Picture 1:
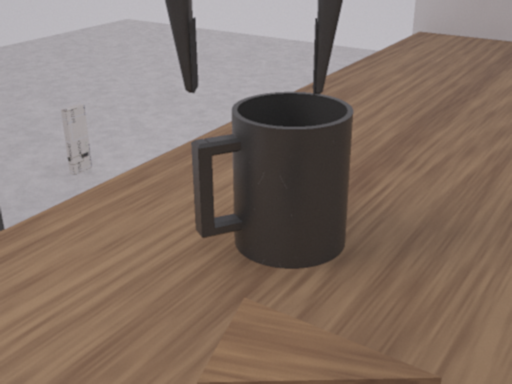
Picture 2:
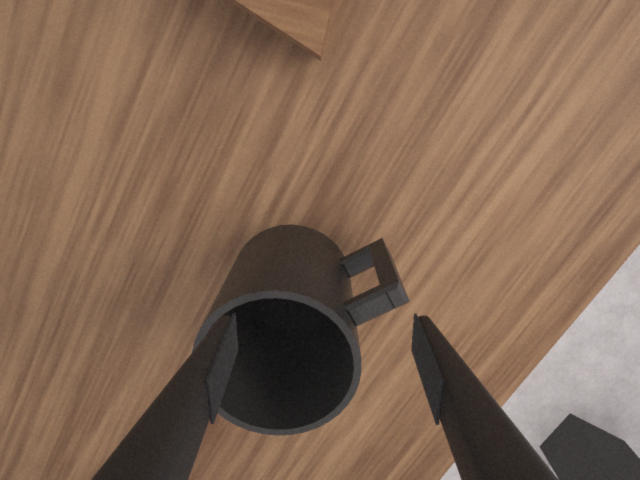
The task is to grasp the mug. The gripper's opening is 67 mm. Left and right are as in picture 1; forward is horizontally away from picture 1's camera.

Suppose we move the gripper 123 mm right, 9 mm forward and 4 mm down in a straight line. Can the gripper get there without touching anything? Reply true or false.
true
